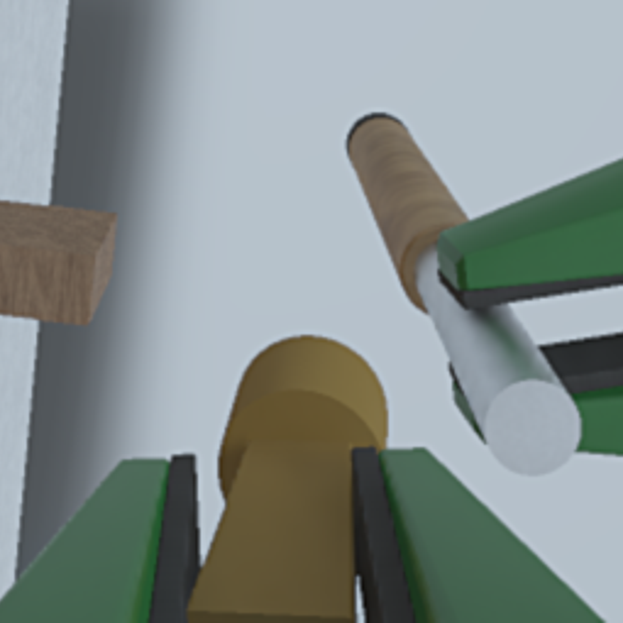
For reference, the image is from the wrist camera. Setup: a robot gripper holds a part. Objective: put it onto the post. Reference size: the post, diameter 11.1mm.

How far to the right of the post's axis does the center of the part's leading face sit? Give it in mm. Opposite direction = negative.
-23.4
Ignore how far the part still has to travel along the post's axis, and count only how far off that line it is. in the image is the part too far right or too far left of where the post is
too far left
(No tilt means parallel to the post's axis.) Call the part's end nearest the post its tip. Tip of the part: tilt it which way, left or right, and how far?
8° to the left
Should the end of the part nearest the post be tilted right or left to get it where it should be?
left
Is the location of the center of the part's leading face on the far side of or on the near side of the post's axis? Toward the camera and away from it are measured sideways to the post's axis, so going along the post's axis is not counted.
Near side
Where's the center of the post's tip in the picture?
[532, 428]
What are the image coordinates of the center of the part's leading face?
[311, 409]
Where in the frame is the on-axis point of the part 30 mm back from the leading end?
[286, 566]
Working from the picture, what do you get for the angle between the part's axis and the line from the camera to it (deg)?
26 deg
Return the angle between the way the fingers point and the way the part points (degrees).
7 deg
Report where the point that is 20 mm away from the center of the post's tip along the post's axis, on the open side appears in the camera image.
[583, 521]
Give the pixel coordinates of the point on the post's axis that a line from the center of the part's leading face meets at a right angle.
[535, 433]
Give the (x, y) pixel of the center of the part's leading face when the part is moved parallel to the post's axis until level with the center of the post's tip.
[310, 404]
